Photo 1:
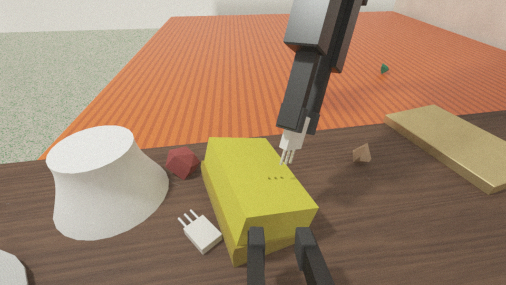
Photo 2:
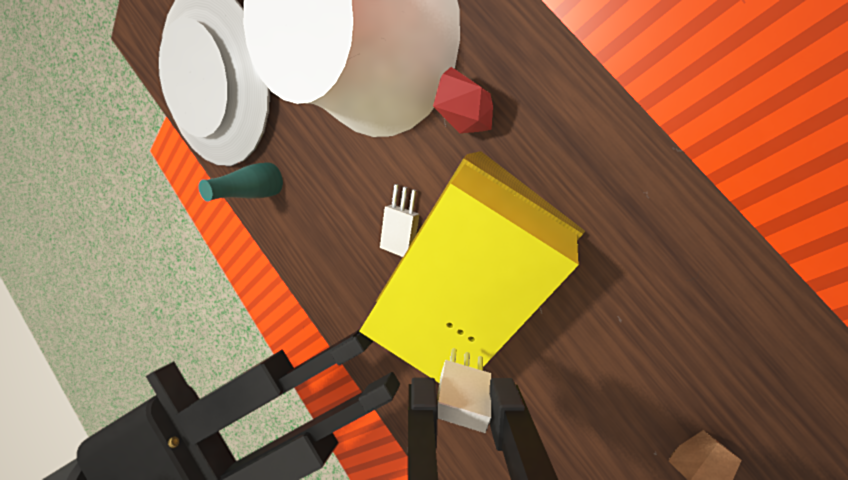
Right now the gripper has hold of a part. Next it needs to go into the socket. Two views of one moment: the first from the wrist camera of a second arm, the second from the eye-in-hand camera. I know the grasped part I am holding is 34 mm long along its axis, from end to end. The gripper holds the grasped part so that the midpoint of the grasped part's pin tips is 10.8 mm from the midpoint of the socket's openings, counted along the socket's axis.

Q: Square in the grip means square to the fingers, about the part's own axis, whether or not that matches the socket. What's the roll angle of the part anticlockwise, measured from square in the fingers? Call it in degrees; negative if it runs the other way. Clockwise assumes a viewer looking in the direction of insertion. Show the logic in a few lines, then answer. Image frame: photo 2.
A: Across its leading end, its midline runs from (451, 349) to (482, 358)
Square in the fingers, that would run from (451, 352) to (483, 355)
So it's rolled about 12° clockwise
So: -12
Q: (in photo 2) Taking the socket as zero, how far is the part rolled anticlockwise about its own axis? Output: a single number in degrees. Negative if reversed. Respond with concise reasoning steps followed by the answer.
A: Across its leading end, its midline runs from (451, 349) to (482, 358)
Matched to the socket, that would run from (453, 346) to (480, 362)
So it's rolled about 17° anticlockwise
So: 17
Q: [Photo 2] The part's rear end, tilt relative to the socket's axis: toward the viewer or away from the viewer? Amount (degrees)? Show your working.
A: If it were straight, the part would be seen about 42° from end-on
It's seen about 33° from end-on
Its rear end leans 42 - 33 = 9° toward the viewer, so its leading end points away from the viewer
So: 9° toward
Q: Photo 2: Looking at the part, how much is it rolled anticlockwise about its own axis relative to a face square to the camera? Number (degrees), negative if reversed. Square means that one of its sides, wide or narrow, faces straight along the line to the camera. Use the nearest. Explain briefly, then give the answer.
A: Across its leading end, its midline runs from (451, 349) to (482, 358)
Square to the camera, that would run from (451, 352) to (483, 356)
So it's rolled about 11° clockwise
So: -11
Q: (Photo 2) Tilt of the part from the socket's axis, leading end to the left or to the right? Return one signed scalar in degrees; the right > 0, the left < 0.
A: -6
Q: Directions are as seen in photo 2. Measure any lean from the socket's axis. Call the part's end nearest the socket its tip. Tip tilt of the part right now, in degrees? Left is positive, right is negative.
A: +6°
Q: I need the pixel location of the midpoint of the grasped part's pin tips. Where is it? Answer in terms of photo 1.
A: (285, 163)
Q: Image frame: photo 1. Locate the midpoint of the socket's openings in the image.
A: (276, 178)
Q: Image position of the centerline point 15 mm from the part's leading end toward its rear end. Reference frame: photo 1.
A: (291, 143)
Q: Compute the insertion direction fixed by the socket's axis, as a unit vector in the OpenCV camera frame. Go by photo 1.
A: [-0.25, 0.84, 0.49]
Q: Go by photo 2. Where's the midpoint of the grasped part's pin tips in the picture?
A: (467, 354)
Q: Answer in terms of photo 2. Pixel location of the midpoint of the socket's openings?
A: (460, 332)
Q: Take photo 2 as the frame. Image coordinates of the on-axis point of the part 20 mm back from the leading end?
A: (464, 388)
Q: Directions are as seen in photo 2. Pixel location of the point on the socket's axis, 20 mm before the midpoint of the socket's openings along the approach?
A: (448, 367)
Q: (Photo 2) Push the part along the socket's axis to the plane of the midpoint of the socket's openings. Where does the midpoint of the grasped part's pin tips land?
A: (472, 336)
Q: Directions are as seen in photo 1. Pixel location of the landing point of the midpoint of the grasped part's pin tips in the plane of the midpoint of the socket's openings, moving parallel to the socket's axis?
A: (280, 175)
